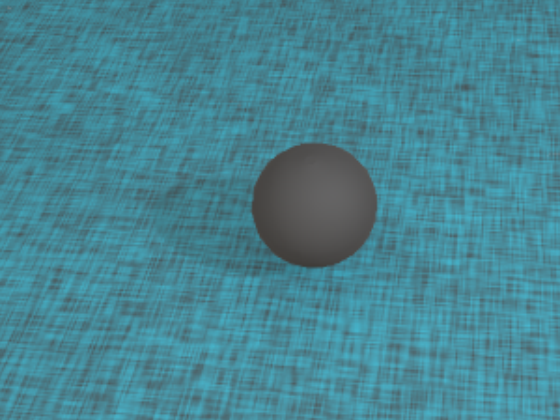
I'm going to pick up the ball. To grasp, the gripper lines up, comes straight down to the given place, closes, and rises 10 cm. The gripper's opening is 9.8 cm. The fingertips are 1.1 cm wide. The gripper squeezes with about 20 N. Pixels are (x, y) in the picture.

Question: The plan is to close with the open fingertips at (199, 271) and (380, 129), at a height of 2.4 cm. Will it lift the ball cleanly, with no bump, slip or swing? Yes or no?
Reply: Yes
